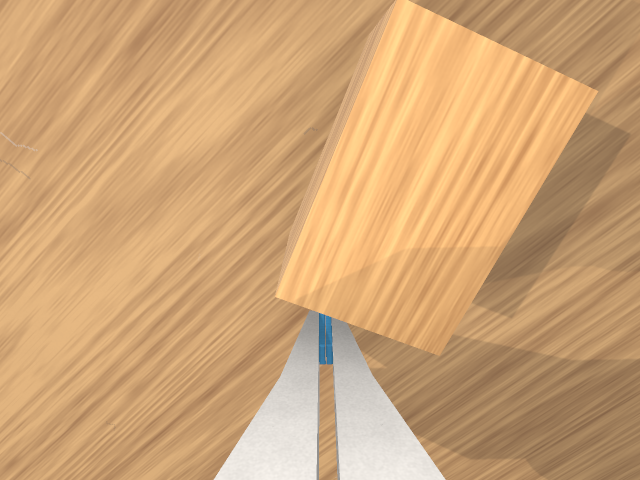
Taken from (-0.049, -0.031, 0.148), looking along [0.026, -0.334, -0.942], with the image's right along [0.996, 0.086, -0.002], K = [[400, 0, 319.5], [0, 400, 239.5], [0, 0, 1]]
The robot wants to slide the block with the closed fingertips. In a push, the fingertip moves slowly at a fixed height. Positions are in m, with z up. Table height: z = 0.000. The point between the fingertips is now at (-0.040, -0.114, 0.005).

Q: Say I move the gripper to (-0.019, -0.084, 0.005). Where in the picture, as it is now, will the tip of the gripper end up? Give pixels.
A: (385, 253)

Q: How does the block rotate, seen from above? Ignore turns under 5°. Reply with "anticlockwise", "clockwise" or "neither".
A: anticlockwise
